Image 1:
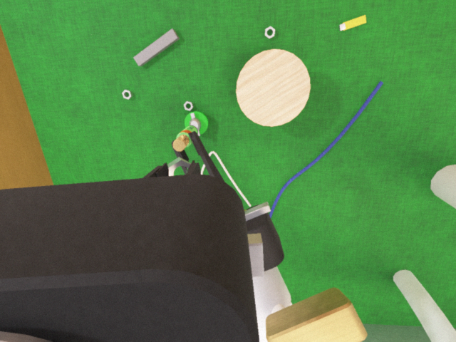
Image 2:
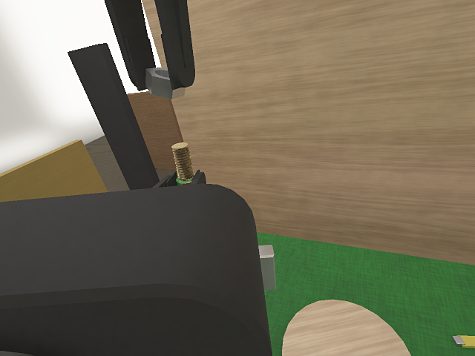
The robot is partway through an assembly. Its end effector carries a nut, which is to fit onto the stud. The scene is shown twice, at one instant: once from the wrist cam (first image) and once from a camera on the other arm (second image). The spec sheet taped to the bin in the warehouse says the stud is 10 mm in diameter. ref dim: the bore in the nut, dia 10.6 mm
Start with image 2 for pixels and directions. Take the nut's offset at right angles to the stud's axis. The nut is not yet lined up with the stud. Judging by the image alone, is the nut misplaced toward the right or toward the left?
Toward the left
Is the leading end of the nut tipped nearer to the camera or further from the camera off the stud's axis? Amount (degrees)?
further, 13°
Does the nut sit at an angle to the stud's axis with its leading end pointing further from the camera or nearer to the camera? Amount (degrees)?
further, 13°
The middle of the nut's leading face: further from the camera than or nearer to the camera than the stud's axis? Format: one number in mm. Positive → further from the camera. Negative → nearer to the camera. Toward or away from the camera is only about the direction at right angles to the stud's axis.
-11.6
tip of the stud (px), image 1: (178, 145)
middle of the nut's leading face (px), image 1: (179, 170)
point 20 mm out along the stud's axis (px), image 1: (173, 151)
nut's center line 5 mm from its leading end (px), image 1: (180, 172)
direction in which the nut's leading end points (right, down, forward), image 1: [-0.35, -0.27, 0.90]
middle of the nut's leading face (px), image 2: (165, 91)
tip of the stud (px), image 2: (180, 145)
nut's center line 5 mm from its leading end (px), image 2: (165, 81)
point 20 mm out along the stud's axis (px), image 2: (172, 110)
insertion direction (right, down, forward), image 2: [0.09, 0.88, 0.47]
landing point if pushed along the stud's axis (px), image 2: (178, 152)
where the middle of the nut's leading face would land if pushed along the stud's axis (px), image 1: (187, 157)
